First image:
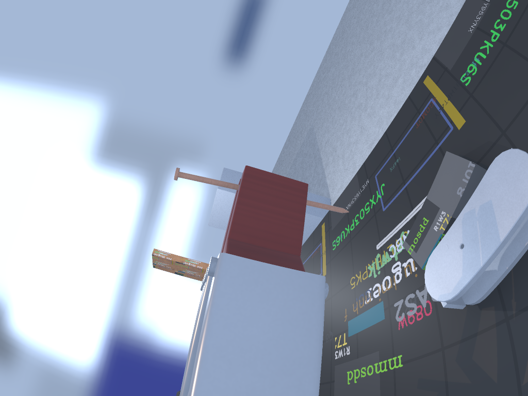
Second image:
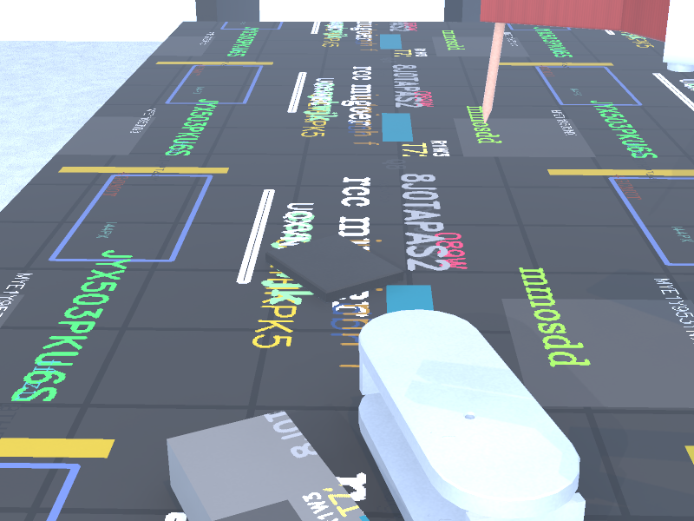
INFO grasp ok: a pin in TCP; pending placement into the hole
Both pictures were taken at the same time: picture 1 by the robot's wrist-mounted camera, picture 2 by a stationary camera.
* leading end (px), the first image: (348, 212)
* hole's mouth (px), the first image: (461, 246)
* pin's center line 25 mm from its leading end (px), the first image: (288, 198)
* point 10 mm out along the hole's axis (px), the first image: (449, 242)
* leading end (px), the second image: (484, 123)
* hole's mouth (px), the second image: (469, 415)
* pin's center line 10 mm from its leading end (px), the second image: (492, 73)
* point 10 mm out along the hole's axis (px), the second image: (471, 377)
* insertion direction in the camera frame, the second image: [0.00, 0.92, 0.40]
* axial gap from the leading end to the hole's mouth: 68.3 mm
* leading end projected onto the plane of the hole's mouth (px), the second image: (469, 415)
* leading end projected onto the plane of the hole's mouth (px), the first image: (461, 246)
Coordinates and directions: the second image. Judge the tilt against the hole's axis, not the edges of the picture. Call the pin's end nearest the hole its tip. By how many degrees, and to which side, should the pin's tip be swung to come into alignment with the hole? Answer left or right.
5.6 degrees, right
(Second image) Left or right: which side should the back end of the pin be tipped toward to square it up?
Left
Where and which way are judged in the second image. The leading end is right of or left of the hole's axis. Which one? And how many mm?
0.1 mm left
